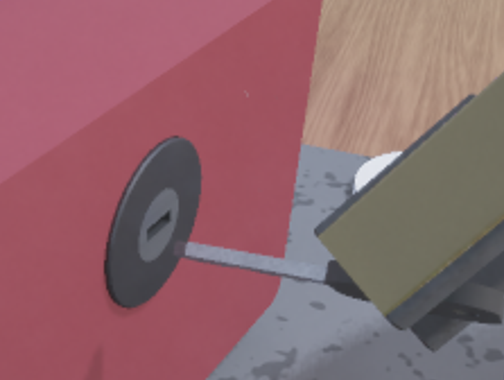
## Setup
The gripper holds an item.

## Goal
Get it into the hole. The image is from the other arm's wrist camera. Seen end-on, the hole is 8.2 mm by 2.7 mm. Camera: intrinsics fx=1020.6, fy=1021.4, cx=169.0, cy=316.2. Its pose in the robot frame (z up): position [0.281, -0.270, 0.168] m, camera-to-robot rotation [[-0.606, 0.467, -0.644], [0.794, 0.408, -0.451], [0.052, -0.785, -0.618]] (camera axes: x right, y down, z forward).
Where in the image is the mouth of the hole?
[158, 225]
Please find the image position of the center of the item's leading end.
[176, 249]
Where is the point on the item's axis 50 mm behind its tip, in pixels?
[488, 306]
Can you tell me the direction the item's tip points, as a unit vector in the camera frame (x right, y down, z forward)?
[-0.92, -0.19, 0.35]
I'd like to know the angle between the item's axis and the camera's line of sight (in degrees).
69°
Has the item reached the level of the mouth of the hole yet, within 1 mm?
no
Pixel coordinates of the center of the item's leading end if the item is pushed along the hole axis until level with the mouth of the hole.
[127, 230]
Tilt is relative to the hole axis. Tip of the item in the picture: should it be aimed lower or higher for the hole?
higher
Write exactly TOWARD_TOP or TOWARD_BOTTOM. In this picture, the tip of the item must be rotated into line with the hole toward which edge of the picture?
TOWARD_TOP
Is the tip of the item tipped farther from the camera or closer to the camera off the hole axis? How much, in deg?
closer, 2°
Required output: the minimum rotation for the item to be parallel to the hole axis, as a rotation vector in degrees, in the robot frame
[-6, -1, -7]
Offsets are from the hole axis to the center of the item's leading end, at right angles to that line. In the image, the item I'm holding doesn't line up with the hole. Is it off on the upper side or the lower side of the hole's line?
lower
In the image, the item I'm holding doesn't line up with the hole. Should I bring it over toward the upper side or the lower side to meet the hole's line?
upper
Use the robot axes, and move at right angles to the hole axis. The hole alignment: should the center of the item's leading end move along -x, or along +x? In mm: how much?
-x, 11 mm
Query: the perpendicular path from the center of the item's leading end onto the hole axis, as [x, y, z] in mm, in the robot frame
[-10.5, -1.2, -4.6]
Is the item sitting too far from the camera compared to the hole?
No
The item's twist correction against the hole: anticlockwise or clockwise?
The twist correction is anticlockwise.
